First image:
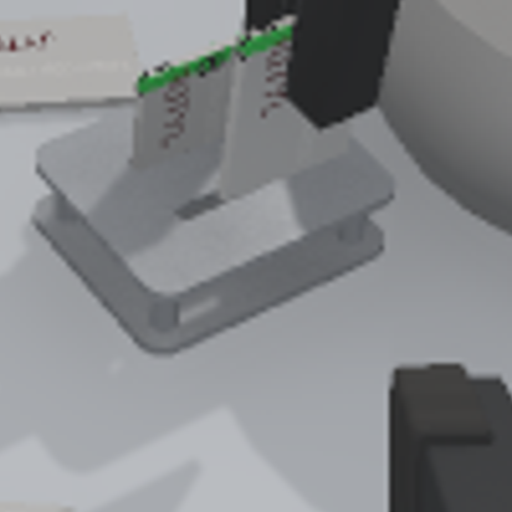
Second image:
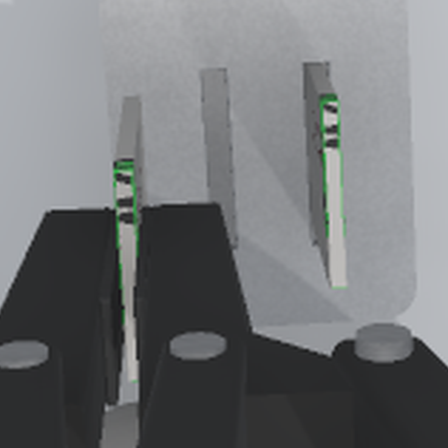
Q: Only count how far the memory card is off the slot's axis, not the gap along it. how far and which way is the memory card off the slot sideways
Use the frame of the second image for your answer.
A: 11 mm left
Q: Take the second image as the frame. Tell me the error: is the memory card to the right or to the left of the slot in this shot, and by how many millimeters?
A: To the left, 11 millimeters
